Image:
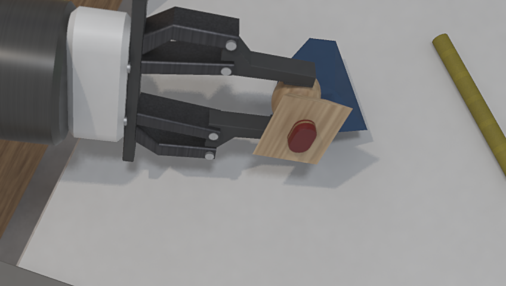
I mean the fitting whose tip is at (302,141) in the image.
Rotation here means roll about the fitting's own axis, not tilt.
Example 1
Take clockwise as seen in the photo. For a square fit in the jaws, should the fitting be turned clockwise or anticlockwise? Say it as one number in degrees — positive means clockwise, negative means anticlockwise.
-9
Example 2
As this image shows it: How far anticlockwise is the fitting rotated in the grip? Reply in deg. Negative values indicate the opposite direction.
-9
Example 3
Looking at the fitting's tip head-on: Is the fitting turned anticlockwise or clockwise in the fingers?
Clockwise
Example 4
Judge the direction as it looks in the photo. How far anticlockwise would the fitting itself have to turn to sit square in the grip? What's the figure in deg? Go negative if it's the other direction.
9
